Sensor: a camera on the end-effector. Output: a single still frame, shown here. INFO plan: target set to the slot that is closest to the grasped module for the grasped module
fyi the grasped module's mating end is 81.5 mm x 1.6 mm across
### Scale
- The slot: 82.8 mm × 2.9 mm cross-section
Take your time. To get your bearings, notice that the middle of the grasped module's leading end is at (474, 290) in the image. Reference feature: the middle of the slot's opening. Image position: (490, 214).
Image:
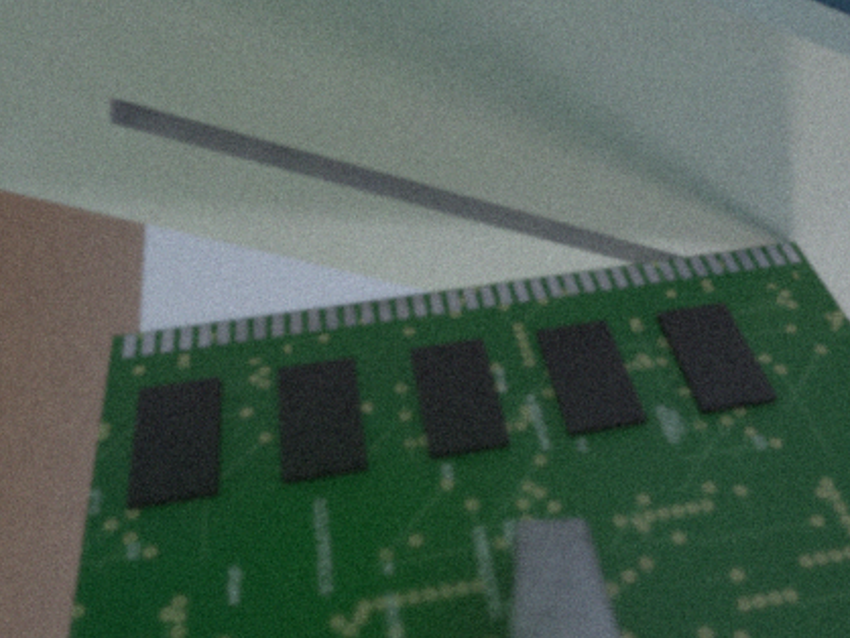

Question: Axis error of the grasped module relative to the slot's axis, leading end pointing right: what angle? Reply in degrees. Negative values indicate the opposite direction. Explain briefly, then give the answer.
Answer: Leading end at (474, 290)
30 mm back along its center line: (529, 493)
If it were straight, that would be at (474, 489)
The difference has a component of 55.1 px right
At about 10.55 px/mm, that's 55.1 / 10.55 = 5.2 mm
Its back end leans asin(5.2 / 30) = 10° that way, so its leading end points left
Final answer: -10

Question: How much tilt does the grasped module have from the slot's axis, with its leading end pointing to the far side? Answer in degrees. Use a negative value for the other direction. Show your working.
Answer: If it were straight, the grasped module would be seen about 37° from end-on
It's seen about 41° from end-on
Its back end leans 41 - 37 = 4° to the far side, so its leading end points to the near side
Final answer: -4

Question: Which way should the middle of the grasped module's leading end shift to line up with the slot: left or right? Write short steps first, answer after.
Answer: Leading end at (474, 290), slot at (490, 214)
Gap along the axis ≈ 7.2 mm
Pushed straight in, it lands at (473, 254)
Its miss has a component of 17.5 px left
Scale that way ≈ 8.19 px/mm
Offset = 17.5 / 8.19 = 2.1 mm
Final answer: Right

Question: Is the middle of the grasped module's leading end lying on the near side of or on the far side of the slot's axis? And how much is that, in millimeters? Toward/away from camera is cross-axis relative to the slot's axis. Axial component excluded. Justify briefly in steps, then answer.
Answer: Leading end at (474, 290), slot at (490, 214)
Gap along the axis ≈ 7.2 mm
Pushed straight in, it lands at (473, 254)
Its miss has a component of 40.1 px to the far side
Scale that way ≈ 7.24 px/mm
Offset = 40.1 / 7.24 = 5.5 mm
Final answer: 5.5 mm to the far side

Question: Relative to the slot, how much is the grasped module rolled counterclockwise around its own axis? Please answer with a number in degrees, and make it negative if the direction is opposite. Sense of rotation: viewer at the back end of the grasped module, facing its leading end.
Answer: +18

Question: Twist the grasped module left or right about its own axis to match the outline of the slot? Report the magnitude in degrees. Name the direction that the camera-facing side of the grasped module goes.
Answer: 18 degrees right

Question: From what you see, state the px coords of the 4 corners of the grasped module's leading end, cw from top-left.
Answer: (130, 332), (780, 242), (777, 253), (136, 342)

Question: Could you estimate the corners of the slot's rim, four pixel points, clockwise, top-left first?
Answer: (115, 98), (788, 285), (775, 302), (118, 125)

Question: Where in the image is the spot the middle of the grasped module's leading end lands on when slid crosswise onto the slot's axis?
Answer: (491, 249)
